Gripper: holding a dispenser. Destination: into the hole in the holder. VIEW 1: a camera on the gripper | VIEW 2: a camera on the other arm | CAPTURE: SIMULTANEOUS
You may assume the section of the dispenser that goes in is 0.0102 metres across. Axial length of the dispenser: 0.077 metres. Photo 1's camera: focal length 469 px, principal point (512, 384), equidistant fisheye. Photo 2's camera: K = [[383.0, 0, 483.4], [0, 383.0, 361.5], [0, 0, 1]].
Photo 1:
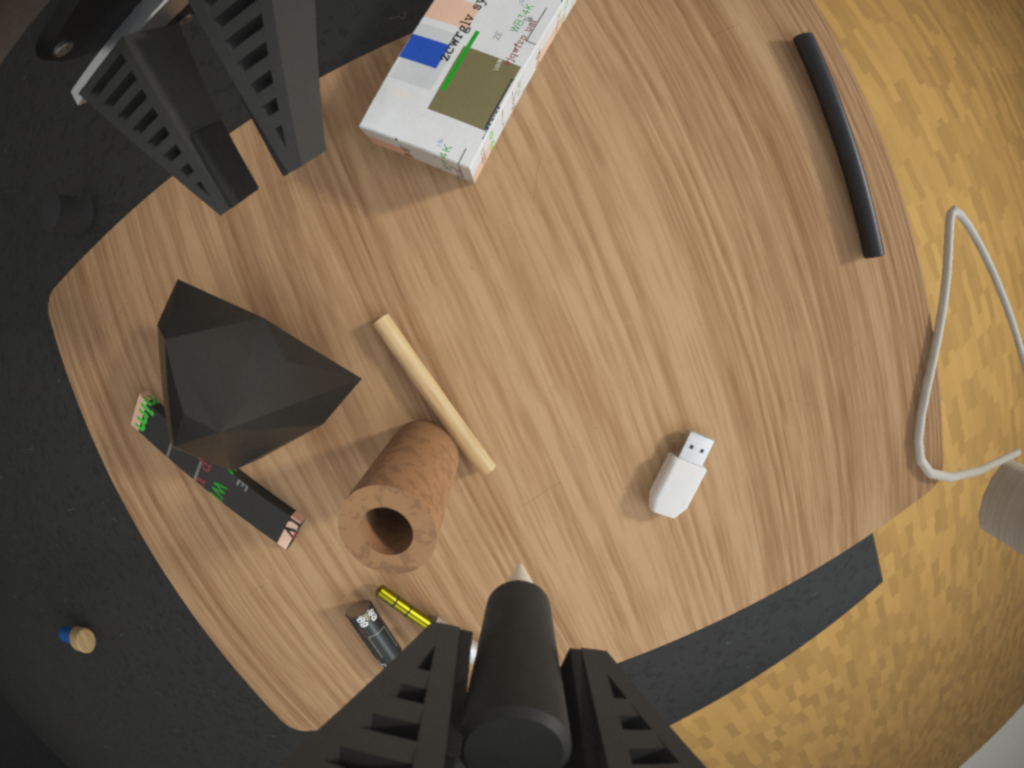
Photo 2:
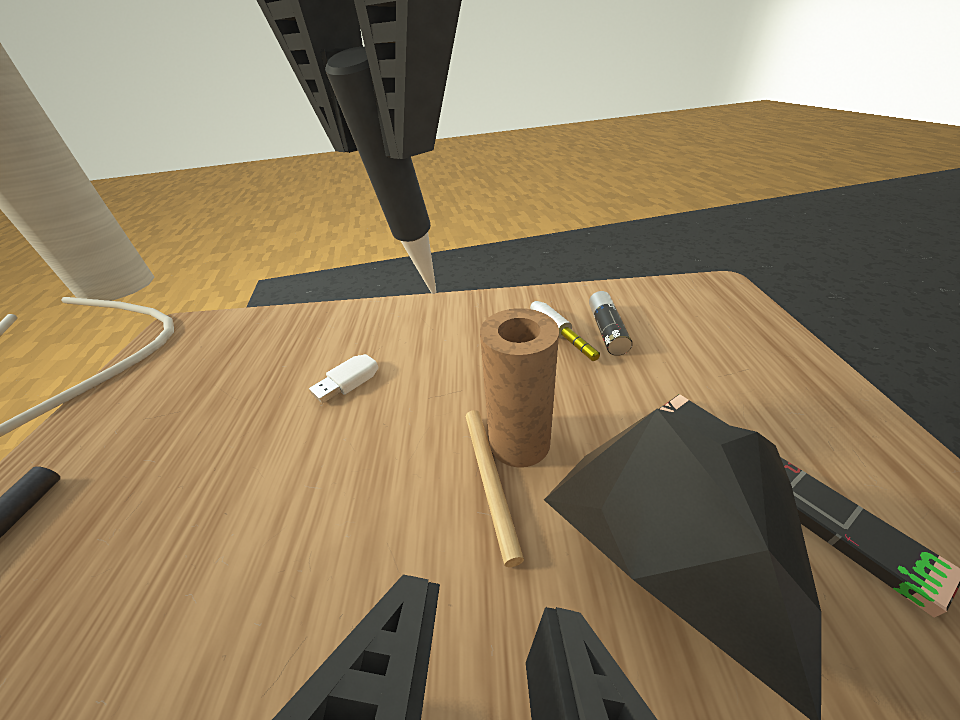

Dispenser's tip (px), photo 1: (519, 567)
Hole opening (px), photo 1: (386, 531)
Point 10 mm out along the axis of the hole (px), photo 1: (377, 550)
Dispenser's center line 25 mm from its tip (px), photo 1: (518, 600)
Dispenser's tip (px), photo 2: (433, 292)
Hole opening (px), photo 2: (519, 329)
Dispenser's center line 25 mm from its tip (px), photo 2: (415, 240)
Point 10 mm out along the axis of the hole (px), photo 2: (519, 306)
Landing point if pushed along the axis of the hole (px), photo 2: (436, 306)
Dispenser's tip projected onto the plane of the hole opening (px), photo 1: (519, 554)
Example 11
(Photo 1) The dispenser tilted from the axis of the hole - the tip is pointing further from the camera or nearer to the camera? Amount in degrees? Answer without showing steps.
Further, 16 deg
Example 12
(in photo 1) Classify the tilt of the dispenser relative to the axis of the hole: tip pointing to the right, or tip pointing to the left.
Right
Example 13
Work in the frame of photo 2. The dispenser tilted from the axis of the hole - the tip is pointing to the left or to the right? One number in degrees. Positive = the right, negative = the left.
5
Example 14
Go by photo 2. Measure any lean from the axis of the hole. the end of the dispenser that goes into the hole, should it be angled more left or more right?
left
